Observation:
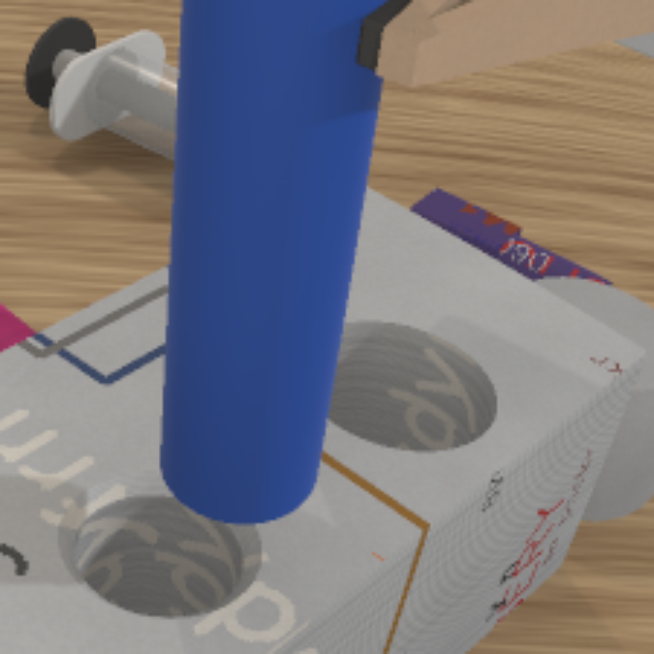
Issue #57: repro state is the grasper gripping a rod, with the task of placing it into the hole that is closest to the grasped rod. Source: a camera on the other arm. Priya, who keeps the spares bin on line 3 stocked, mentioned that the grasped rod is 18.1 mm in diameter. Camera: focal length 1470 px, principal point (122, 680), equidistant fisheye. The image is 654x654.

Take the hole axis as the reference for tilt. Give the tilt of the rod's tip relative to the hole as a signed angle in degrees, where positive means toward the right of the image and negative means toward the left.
+3°
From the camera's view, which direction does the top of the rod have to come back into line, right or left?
Right
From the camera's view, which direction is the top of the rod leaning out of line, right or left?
Left
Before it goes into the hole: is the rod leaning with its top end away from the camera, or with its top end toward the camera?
toward
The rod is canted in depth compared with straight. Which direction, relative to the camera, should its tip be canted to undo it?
Toward the camera
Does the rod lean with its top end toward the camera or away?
toward
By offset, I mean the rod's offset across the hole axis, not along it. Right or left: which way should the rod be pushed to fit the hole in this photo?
It should be pushed to the left.
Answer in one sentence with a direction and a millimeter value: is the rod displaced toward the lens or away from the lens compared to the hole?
It is displaced 2.4 mm away from the lens.
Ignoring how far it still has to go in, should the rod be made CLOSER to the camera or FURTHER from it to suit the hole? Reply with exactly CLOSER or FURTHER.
CLOSER
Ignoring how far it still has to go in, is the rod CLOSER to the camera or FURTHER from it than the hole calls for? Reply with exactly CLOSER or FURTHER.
FURTHER
